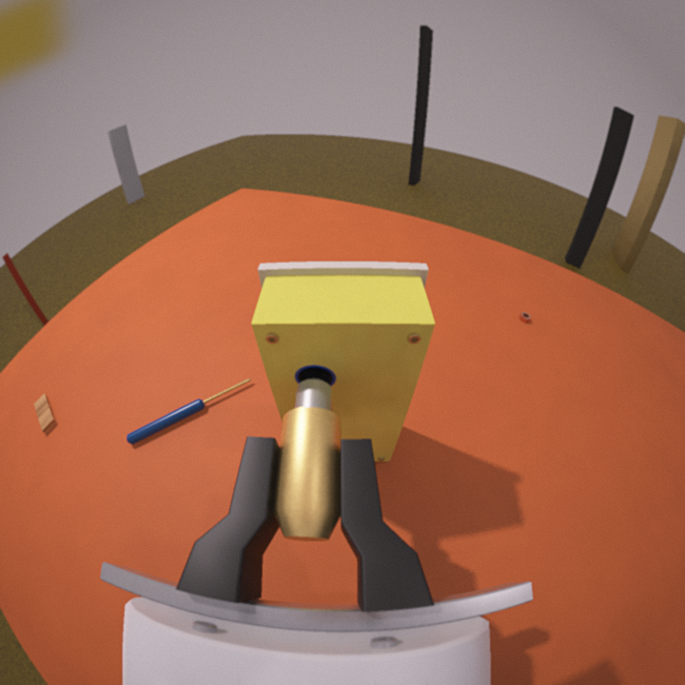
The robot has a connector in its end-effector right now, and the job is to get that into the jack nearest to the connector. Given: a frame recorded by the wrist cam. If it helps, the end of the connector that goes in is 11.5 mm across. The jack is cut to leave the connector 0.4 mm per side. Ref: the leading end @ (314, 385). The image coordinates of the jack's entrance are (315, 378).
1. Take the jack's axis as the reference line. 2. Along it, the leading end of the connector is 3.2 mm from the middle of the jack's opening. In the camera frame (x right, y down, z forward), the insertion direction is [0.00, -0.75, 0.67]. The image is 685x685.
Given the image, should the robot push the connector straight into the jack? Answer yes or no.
Yes. It's lined up and straight, so slide it straight in.

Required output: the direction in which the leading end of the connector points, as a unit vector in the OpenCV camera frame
[0.00, -0.75, 0.67]

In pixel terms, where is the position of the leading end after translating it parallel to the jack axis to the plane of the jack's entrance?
(315, 377)

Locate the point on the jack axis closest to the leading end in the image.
(314, 385)

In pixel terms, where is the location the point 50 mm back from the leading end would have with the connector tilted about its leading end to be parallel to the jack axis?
(306, 538)

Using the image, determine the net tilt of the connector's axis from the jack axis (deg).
0 degrees
